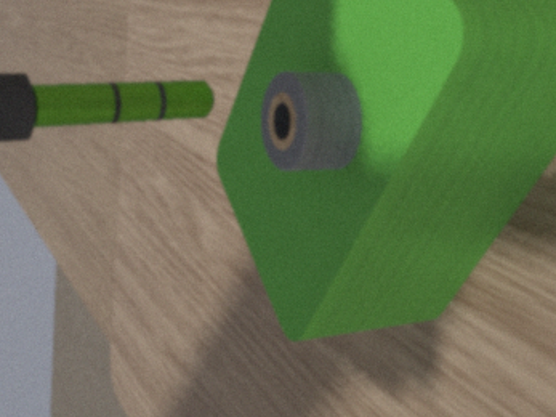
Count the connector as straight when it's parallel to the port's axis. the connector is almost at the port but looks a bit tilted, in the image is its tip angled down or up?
its tip is angled up.

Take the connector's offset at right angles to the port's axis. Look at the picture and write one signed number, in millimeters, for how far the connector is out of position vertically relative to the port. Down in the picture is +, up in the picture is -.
-3.8 mm

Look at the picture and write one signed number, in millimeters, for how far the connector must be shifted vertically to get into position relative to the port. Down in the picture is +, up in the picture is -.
+3.8 mm

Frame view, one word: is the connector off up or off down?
up

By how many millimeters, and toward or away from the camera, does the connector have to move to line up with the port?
1.0 mm away from the camera.

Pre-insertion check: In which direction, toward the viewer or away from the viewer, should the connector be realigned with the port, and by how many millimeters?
Away from the viewer, 1.0 mm

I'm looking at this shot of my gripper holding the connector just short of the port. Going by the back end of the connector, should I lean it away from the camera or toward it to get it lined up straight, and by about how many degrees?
Away from the camera, 5°
